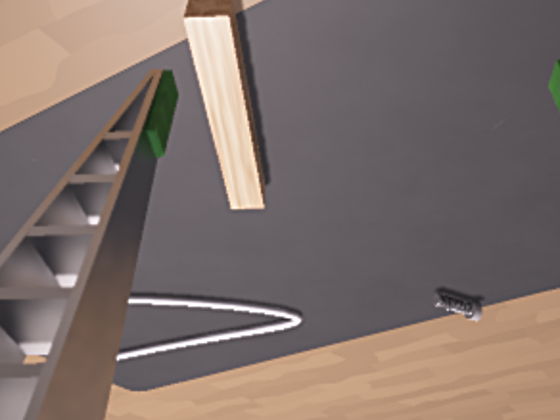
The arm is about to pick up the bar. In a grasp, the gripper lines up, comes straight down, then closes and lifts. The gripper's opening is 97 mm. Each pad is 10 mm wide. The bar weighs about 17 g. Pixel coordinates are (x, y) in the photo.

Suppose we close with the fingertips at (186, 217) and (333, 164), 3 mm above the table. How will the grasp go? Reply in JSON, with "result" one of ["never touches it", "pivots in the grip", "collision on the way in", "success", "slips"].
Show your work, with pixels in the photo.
Way in: clear.
The fingers overlap it by 10 mm from their tips.
They meet a corner or a slope.
That's too steep for friction to hold.
Answer: {"result": "slips"}
